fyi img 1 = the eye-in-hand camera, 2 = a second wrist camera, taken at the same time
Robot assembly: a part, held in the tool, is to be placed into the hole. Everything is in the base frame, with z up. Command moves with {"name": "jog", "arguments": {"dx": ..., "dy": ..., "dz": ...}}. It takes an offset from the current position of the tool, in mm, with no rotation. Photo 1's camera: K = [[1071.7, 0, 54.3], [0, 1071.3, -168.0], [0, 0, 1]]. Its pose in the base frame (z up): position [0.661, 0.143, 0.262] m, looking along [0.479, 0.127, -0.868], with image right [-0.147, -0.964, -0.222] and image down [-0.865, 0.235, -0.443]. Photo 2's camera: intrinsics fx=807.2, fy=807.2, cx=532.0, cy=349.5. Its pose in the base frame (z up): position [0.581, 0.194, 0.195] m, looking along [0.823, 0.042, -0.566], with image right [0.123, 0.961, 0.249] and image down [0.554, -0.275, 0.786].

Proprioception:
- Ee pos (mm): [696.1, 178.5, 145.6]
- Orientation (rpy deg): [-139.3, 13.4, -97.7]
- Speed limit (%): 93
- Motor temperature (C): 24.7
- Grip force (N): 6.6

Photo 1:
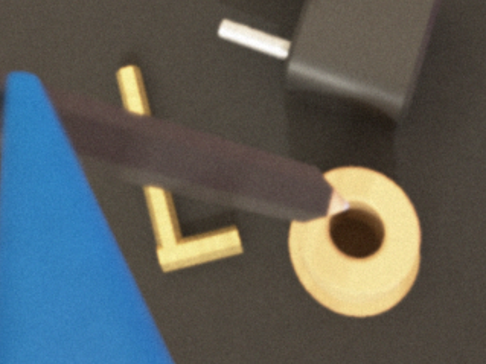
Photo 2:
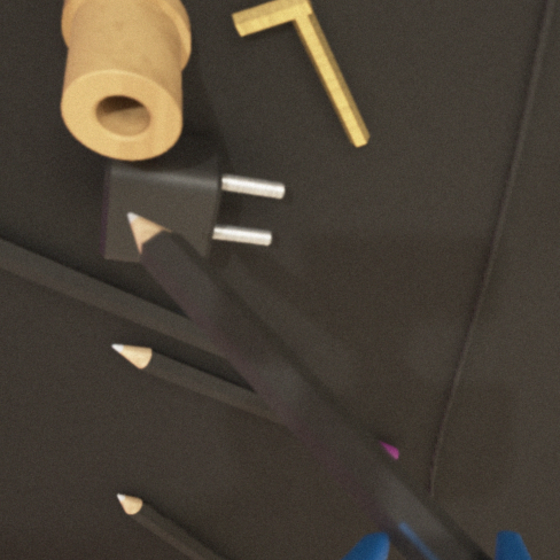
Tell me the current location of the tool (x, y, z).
[696.1, 178.5, 145.6]
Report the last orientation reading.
[-139.3, 13.4, -97.7]
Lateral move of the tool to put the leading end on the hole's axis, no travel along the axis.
{"name": "jog", "arguments": {"dx": -0.7, "dy": -2.2, "dz": 0.0}}
